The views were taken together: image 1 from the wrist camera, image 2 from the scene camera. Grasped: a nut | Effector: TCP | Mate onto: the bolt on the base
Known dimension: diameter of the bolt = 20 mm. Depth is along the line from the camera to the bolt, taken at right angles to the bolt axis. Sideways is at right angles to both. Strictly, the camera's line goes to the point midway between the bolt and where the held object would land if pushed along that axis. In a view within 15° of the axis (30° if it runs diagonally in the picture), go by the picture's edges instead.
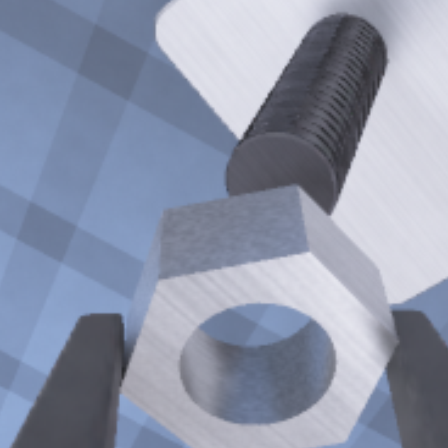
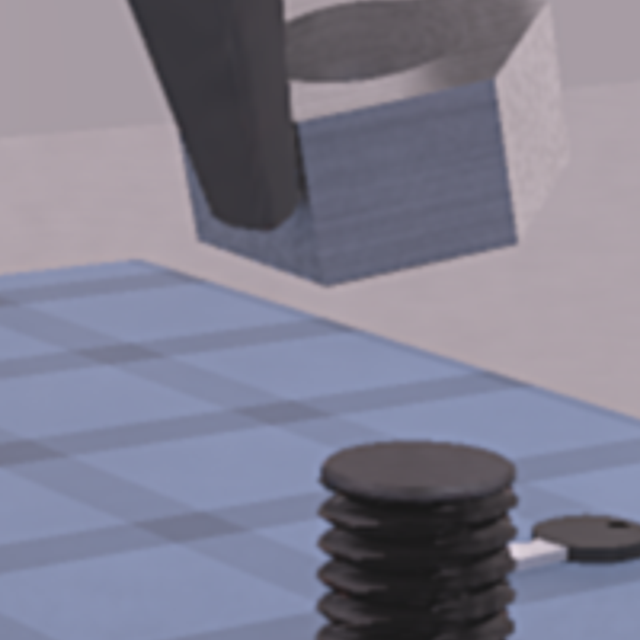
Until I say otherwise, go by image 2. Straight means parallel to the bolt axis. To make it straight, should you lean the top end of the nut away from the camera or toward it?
away
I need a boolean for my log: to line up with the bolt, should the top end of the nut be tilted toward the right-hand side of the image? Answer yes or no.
yes
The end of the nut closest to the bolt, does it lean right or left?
It leans right.
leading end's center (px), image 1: [252, 290]
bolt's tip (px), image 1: [280, 187]
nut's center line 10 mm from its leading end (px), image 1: [255, 333]
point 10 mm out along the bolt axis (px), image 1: [265, 216]
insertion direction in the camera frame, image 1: [0.22, -0.52, 0.82]
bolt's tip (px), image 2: [419, 463]
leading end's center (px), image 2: [385, 201]
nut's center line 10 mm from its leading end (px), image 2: [371, 107]
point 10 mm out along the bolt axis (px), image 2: [421, 362]
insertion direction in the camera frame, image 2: [-0.03, 0.99, 0.17]
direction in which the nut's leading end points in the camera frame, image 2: [0.12, 0.91, 0.41]
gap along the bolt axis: 25.8 mm
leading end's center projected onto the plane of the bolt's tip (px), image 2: [379, 462]
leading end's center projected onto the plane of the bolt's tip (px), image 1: [290, 206]
